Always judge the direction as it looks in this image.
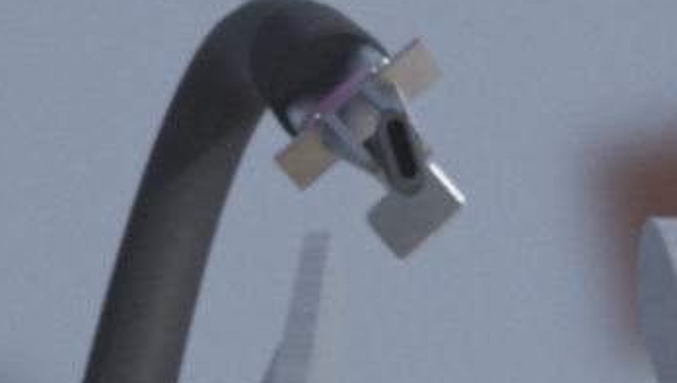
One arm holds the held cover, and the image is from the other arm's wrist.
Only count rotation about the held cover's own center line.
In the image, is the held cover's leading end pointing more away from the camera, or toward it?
Toward

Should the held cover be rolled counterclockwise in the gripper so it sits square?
Yes
